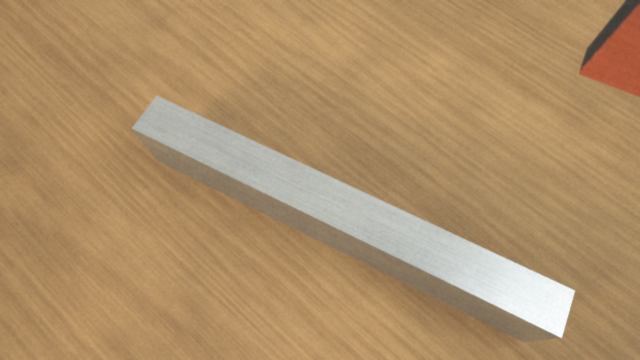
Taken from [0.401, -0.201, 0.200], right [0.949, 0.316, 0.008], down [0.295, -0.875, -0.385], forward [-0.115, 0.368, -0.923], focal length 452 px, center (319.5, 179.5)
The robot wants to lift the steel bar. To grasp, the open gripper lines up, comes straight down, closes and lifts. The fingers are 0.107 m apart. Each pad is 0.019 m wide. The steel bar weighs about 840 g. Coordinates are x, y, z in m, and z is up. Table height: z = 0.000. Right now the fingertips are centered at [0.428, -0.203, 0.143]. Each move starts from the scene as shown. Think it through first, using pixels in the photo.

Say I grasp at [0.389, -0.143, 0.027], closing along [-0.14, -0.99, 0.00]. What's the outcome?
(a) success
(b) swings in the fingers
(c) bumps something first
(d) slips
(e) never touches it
Open fingertips: [268, 335] and [384, 109]
Their height above the table: 0.027 m
Way in: clear.
The fingers overlap it by 0.005 m from their tips.
Width at the pads: 0.018 m
Once gripped, the pads press on it head-on.
Weight: about 840 g
Center of mass: [336, 216], 0.002 m horizontally from the middle of where it's gripped
The pads can hold that.
Answer: a

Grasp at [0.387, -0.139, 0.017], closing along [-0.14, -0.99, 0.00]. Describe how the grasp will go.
Open fingertips: [270, 326] and [380, 112]
Their height above the table: 0.017 m
Way in: clear.
The fingers overlap it by 0.014 m from their tips.
Width at the pads: 0.017 m
Once gripped, the pads press on it head-on.
Weight: about 840 g
Center of mass: [336, 216], 0.004 m horizontally from the middle of where it's gripped
The pads can hold that.
Answer: It's held firmly, and lifts cleanly.

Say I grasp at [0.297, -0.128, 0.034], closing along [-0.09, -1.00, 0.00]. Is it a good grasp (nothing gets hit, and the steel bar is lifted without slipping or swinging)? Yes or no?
Open fingertips: [61, 217] and [199, 17]
Their height above the table: 0.034 m
Way in: clear.
Between the pads: nothing. They close 0.003 m short of it.
Answer: No

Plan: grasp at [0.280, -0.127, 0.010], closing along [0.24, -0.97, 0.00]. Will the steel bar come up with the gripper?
Open fingertips: [95, 232] and [151, 36]
Their height above the table: 0.010 m
Way in: clear.
Between the pads: nothing. They close 0.005 m to the side of it.
Answer: No

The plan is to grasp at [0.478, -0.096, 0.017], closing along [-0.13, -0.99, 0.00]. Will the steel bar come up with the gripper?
Open fingertips: [523, 295] and [584, 91]
Their height above the table: 0.017 m
Way in: a finger hits the steel bar at [564, 301].
Answer: No
